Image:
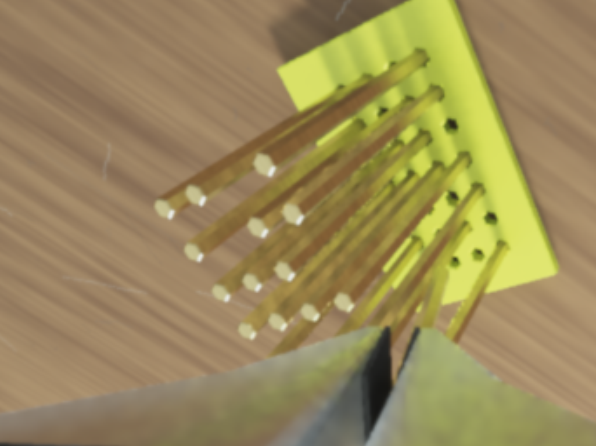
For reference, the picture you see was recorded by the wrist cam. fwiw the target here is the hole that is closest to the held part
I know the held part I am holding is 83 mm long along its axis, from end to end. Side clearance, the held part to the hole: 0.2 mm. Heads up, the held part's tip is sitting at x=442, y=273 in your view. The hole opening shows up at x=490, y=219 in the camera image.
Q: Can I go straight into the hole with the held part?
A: No. Tilt the held part's rear end 13° left and 13° down in the image, pivoting on its leading end. Roll it 23° counterclockwise, as seen from its rear end. Shift the held part 1 mm right and 3 mm down in the image. Then push it straight in.
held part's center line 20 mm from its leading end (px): x=433, y=298
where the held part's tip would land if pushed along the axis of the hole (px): x=486, y=207
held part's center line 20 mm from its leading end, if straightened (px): x=413, y=316
